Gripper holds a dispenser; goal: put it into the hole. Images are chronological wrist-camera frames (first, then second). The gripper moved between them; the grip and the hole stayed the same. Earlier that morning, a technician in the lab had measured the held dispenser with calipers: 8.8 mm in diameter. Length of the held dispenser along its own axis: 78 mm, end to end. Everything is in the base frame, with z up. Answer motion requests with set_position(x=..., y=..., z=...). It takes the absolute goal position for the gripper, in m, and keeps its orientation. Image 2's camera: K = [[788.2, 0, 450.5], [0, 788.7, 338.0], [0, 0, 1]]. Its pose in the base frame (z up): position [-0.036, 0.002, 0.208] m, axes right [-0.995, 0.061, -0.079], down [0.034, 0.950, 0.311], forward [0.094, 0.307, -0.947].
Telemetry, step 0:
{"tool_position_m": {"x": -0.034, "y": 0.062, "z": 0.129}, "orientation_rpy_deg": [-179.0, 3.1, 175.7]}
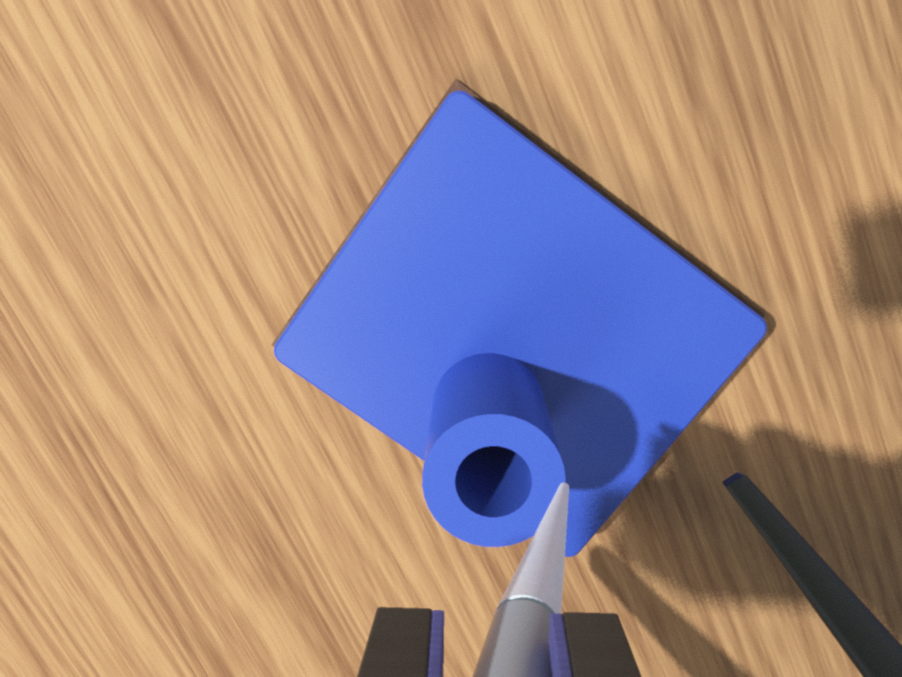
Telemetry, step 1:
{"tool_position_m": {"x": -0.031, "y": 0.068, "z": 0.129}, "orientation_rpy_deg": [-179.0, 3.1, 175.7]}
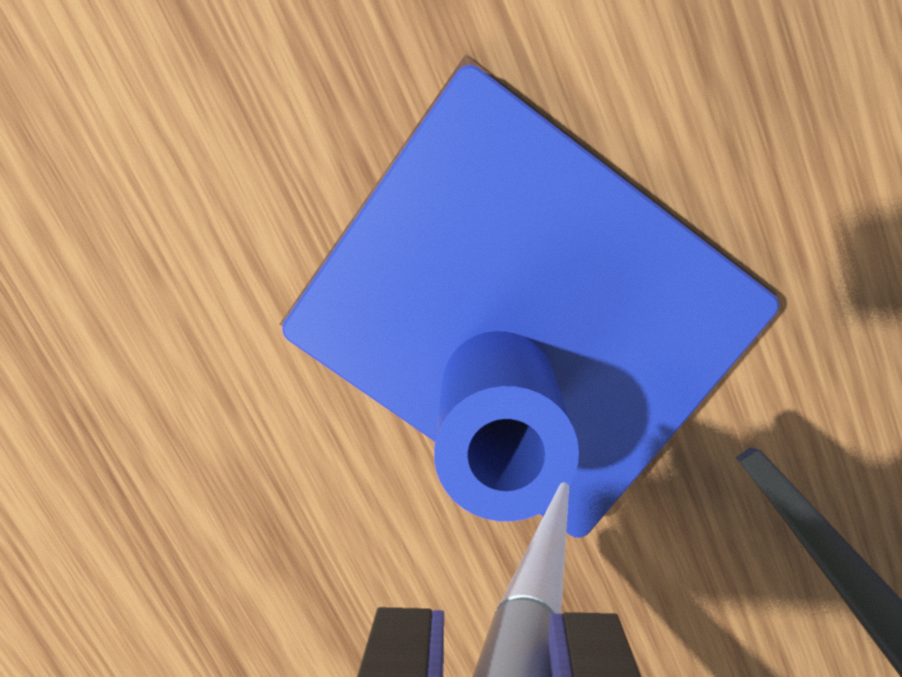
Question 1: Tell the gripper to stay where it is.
set_position(x=-0.031, y=0.068, z=0.129)
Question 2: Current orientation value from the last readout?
[-179.0, 3.1, 175.7]
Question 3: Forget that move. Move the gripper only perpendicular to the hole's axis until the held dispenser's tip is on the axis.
set_position(x=-0.021, y=0.067, z=0.130)
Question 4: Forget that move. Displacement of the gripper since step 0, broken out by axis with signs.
{"x": 0.003, "y": 0.006, "z": 0.000}
